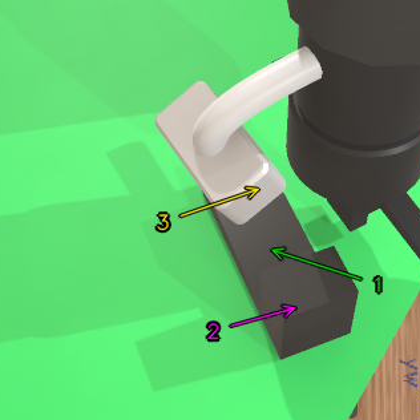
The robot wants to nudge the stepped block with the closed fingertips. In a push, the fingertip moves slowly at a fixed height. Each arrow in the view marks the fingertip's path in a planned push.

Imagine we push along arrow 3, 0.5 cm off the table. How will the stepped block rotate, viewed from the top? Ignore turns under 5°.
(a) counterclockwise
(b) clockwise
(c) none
b
